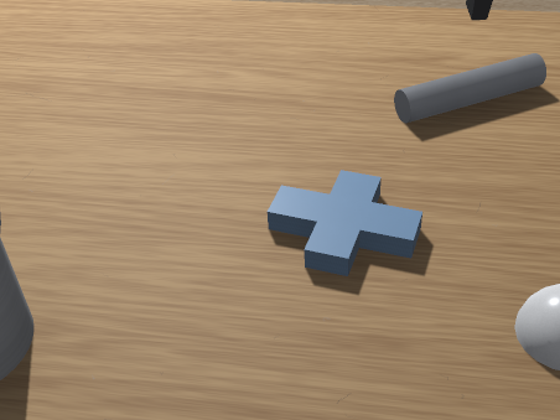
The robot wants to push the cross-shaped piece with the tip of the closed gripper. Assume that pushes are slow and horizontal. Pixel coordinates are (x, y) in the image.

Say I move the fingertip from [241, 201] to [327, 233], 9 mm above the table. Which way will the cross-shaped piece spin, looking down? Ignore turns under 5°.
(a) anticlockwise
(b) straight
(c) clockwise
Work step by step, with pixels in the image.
In the image, it goes mostly right.
The center of mass is at [344, 220].
The push's line passes below the center of mass.
Pushing right, below the center of mass, turns it counterclockwise.
Answer: a
